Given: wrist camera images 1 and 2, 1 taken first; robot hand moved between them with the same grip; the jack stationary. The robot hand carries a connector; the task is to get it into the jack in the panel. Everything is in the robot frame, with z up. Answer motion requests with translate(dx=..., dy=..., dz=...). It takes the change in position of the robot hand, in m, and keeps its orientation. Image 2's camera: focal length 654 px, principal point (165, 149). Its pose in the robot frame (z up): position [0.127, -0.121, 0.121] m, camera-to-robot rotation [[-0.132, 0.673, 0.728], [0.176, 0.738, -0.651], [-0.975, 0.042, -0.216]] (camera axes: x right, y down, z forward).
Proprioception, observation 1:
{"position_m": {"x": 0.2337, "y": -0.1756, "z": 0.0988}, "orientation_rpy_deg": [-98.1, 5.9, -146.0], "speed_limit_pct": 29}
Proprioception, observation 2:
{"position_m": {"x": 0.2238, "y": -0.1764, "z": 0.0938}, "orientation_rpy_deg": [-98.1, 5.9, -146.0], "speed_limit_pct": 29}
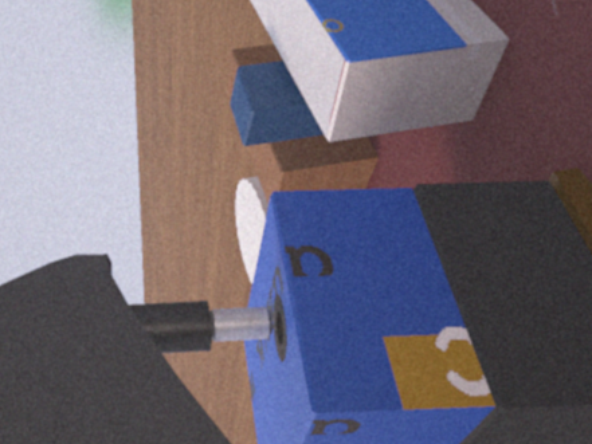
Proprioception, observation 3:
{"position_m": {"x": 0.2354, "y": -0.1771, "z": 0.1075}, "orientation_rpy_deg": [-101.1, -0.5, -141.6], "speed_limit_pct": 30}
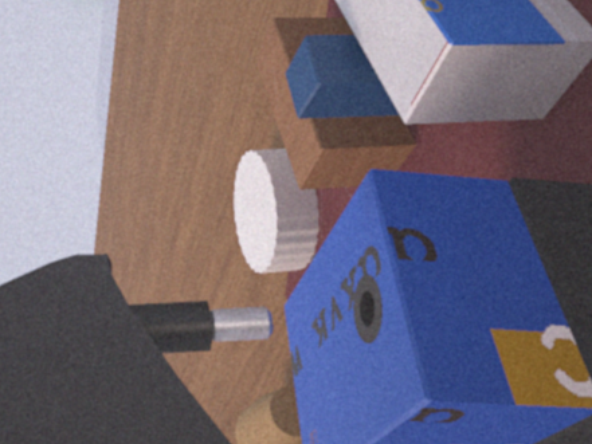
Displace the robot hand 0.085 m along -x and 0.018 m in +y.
translate(dx=-0.0850, dy=0.0180, dz=0.0000)

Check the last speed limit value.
30%
